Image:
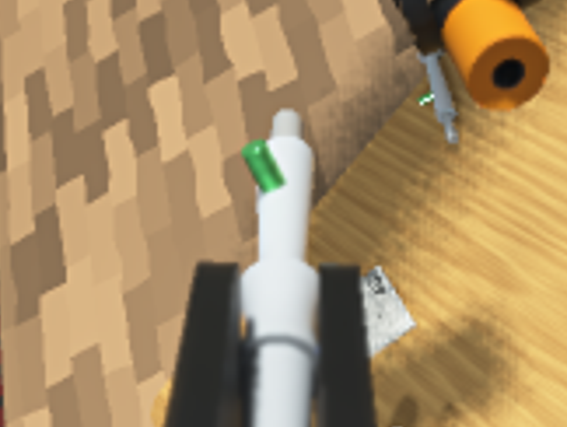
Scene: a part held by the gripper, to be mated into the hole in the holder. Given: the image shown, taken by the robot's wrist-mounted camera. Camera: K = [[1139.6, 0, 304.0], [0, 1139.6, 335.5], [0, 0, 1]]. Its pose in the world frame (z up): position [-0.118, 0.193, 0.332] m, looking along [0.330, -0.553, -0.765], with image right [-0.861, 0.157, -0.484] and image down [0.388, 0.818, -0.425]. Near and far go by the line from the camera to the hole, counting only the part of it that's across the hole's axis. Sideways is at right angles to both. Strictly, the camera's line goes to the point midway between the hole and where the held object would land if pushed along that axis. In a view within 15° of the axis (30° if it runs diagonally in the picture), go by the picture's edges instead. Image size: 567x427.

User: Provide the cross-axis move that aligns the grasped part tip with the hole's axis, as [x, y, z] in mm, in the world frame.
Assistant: [-29.8, -0.8, -12.8]
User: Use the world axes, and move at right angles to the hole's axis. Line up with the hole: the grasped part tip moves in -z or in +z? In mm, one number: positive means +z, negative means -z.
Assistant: -12.8
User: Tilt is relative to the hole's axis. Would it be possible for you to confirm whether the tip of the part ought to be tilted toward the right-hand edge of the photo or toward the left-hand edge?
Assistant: It ought to be tilted toward the left-hand edge.
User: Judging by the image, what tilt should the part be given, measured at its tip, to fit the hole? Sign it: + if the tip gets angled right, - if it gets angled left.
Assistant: -5°
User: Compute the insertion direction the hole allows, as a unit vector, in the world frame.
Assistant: [0.12, -0.97, -0.22]
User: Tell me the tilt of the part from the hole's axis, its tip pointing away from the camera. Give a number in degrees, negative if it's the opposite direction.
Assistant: 10
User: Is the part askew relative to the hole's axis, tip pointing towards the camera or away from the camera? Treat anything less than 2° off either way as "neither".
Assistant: away
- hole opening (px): (508, 74)
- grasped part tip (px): (287, 123)
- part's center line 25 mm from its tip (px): (284, 204)
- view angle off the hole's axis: 34°
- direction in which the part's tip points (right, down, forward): [0.00, -0.56, 0.83]
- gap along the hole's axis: 0.5 mm
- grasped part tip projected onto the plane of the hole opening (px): (286, 121)
